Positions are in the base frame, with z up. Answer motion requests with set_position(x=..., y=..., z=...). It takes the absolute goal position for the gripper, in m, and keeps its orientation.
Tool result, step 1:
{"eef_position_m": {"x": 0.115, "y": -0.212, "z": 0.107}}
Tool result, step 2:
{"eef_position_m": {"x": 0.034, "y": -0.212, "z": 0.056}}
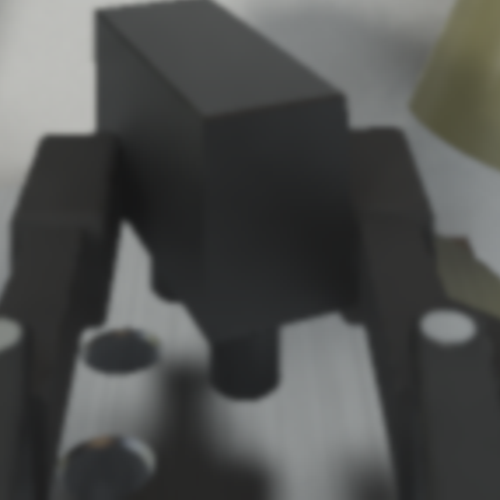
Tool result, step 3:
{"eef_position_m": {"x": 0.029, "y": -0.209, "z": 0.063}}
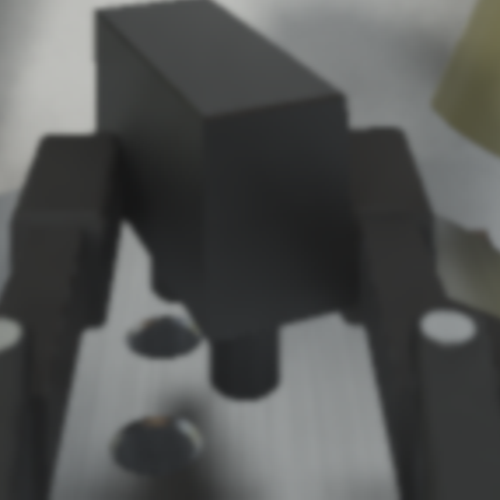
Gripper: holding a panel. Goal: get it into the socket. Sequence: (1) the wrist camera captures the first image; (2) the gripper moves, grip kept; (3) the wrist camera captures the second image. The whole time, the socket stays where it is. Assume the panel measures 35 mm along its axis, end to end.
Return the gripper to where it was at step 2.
set_position(x=0.034, y=-0.212, z=0.056)
